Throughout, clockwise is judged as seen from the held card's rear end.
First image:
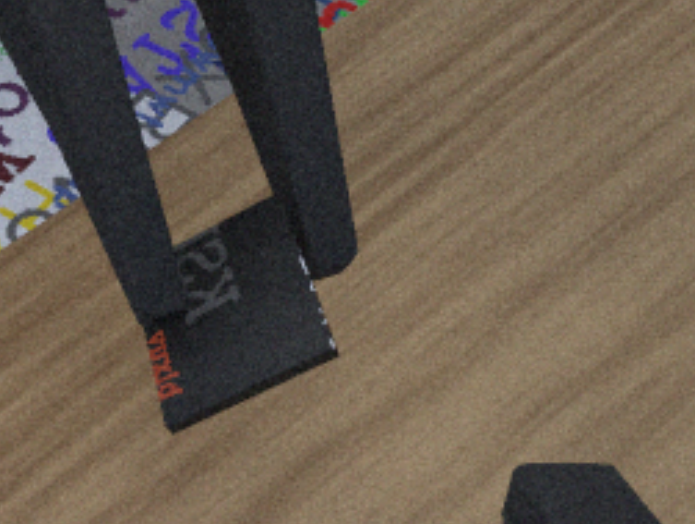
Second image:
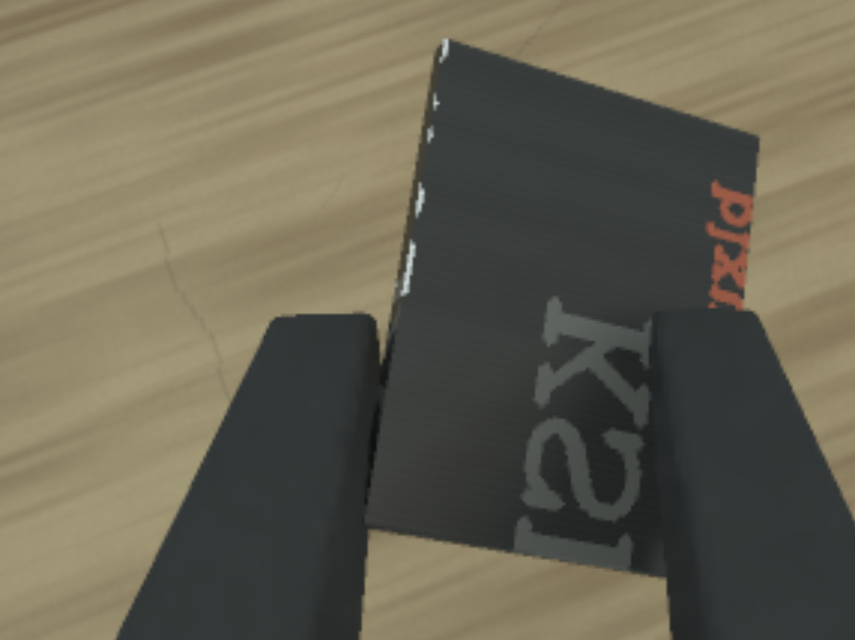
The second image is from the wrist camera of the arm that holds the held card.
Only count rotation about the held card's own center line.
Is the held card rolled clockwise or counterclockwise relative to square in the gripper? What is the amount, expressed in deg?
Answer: Clockwise, 23°
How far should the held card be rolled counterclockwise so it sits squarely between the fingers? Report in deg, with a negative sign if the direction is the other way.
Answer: 23
